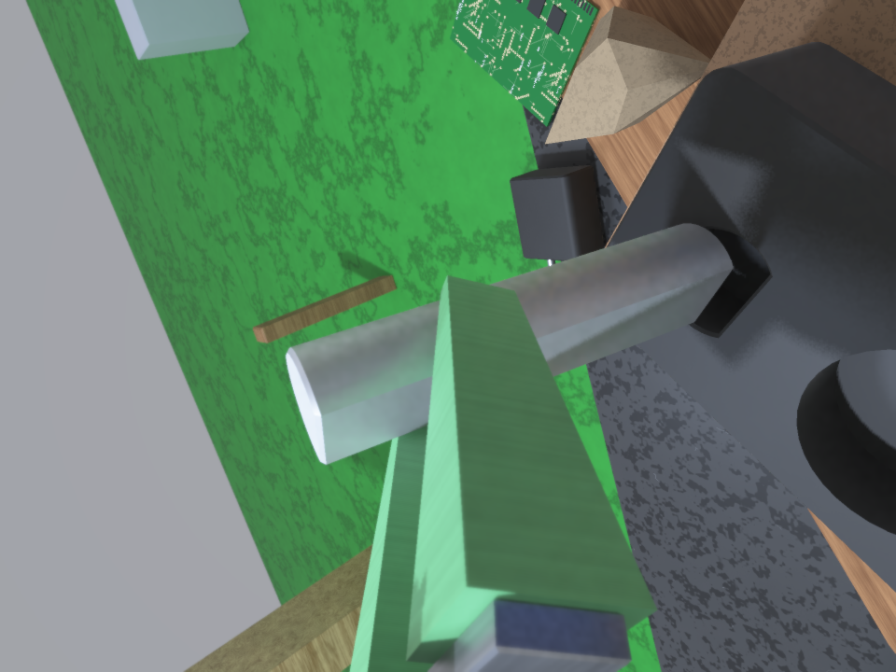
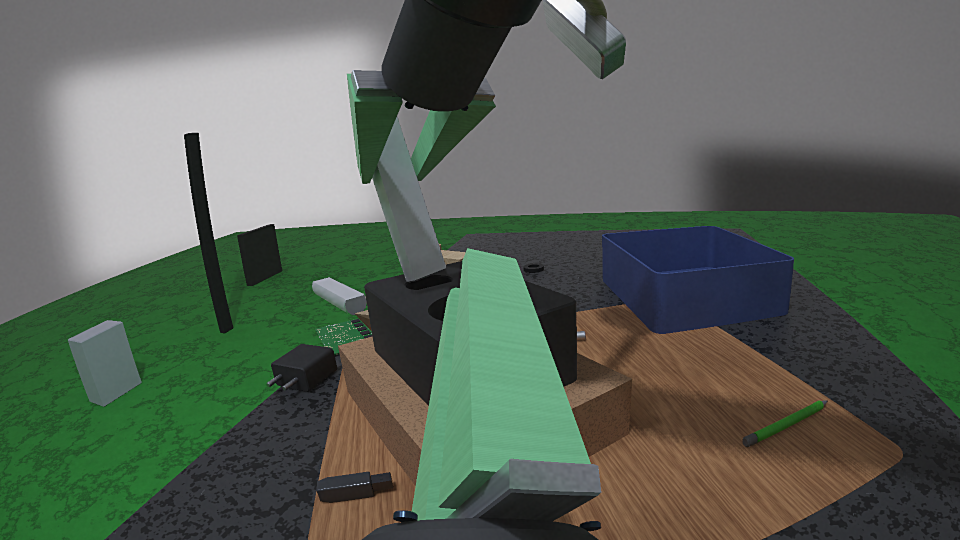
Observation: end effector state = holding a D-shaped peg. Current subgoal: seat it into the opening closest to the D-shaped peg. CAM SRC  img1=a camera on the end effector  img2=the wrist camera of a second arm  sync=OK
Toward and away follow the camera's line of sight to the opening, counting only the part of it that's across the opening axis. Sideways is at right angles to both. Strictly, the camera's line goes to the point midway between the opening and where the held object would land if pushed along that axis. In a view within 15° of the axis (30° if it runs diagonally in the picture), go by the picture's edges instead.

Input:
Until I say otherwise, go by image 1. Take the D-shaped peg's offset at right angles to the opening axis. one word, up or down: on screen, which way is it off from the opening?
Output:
up

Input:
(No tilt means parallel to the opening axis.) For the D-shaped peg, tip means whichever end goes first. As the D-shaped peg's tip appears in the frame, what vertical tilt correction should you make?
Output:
Tip tilted up

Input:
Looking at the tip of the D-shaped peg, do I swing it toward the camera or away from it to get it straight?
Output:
Away
